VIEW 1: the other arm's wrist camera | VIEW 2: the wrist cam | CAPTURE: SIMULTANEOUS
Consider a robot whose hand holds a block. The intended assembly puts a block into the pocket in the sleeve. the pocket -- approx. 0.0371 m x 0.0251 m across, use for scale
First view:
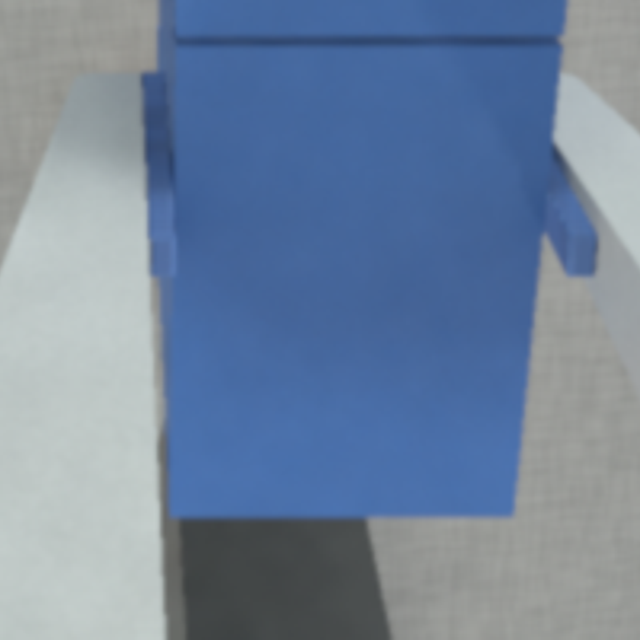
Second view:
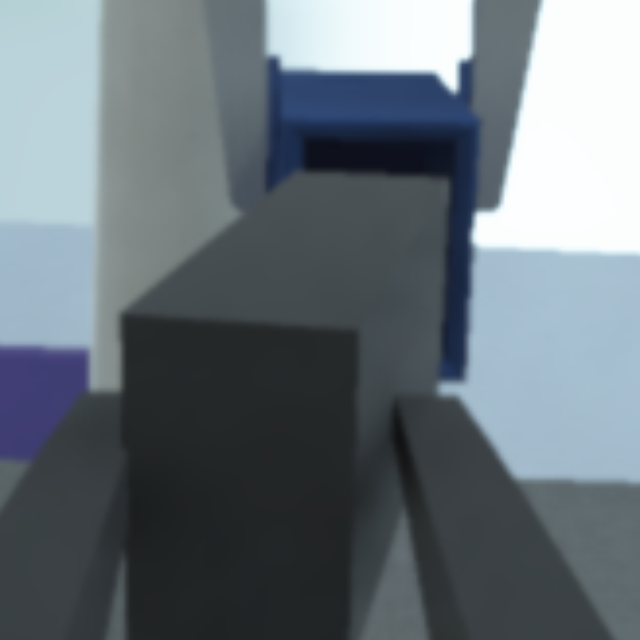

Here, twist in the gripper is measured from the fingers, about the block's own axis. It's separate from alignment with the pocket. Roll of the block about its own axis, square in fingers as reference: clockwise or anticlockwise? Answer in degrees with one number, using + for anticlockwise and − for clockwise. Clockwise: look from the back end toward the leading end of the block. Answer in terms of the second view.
-0.1
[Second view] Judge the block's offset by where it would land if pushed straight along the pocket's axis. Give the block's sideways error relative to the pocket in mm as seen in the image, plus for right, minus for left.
-2.9 mm
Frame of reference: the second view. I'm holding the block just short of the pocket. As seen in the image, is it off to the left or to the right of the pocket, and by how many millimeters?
To the left, 2.9 mm
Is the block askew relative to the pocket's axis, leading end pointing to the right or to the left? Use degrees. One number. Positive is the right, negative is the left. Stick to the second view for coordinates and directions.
11.8
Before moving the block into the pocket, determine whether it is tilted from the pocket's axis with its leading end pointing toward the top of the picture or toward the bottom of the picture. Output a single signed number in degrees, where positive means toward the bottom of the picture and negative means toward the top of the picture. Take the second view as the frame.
1.1
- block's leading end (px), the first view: (274, 519)
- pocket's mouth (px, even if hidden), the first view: (308, 344)
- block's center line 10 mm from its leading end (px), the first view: (254, 587)
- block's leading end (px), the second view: (367, 291)
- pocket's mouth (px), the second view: (376, 254)
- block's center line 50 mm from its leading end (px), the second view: (305, 389)
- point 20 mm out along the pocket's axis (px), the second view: (385, 285)
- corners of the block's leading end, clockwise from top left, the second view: (295, 171), (449, 178), (437, 407), (291, 396)
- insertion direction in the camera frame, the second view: [0.00, -0.32, 0.95]
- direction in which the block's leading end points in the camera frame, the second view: [0.20, -0.30, 0.93]
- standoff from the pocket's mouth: 24.2 mm
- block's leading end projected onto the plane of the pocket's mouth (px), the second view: (359, 253)
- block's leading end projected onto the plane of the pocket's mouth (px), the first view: (282, 345)
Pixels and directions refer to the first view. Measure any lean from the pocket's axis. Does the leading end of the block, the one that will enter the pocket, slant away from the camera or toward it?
away
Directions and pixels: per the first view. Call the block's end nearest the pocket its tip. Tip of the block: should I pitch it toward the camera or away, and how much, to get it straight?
Toward, 2.8°
